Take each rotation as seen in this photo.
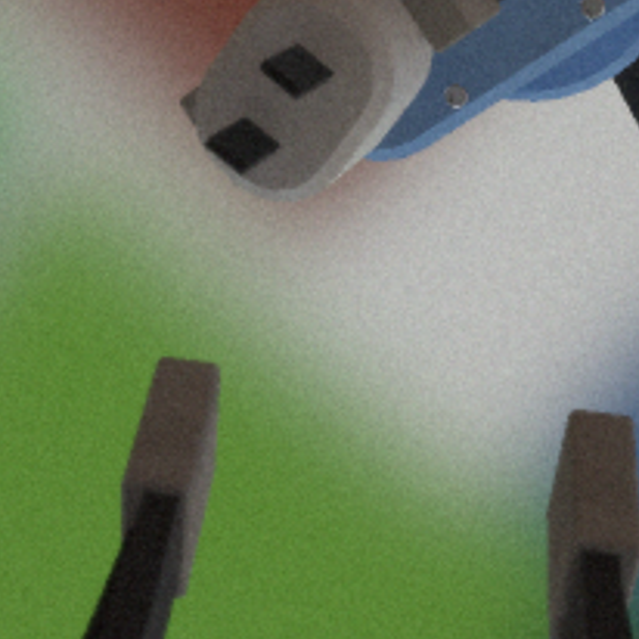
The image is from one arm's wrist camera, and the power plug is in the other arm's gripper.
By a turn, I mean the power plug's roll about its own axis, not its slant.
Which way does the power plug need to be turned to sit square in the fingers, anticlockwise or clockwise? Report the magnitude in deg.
18° clockwise

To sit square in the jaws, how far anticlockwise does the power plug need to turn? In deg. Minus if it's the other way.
-18
